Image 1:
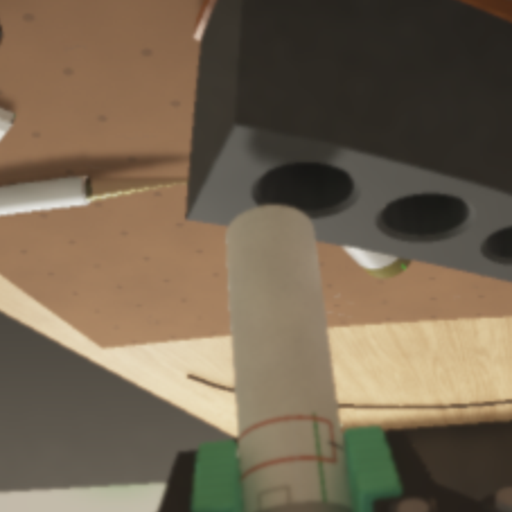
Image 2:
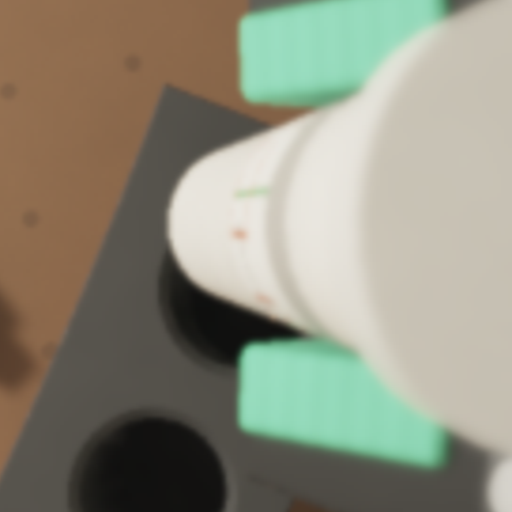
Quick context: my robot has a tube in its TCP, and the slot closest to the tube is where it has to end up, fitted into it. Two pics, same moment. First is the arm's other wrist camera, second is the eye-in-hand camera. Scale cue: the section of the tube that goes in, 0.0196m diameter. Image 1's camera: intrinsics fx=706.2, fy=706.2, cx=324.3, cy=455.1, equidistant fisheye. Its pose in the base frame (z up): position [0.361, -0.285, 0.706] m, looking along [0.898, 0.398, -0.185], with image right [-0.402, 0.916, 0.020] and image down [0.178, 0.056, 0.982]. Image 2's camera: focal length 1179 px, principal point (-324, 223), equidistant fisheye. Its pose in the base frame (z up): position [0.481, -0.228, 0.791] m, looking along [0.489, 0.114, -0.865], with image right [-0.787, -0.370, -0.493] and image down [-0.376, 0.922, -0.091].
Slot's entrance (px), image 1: (306, 192)
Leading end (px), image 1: (269, 232)
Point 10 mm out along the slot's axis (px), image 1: (306, 230)
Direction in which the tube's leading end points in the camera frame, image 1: [-0.11, -0.92, 0.39]
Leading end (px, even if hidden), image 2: (240, 223)
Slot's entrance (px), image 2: (243, 288)
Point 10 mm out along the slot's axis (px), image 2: (240, 285)
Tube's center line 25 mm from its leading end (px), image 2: (277, 223)
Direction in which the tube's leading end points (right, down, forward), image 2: [0.30, 0.00, 0.95]
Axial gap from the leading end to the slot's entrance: 10.3 mm
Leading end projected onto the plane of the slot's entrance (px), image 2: (243, 230)
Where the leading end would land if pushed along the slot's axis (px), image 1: (270, 193)
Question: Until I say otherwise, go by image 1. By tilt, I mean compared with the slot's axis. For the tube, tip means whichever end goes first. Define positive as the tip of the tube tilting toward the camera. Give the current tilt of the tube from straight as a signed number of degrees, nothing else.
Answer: -12.4
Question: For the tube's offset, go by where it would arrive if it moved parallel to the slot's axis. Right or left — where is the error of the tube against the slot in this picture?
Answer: Left
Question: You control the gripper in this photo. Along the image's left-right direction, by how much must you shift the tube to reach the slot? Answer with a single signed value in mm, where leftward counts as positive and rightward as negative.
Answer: -8.2 mm
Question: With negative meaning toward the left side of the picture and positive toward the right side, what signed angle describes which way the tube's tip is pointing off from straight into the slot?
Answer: -4.8°
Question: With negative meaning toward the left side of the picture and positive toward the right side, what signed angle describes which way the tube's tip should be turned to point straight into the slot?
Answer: +4.8°
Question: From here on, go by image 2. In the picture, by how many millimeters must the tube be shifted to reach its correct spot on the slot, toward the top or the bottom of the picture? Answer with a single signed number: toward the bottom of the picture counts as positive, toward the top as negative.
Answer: +8.1 mm
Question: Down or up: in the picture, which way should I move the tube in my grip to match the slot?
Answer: down
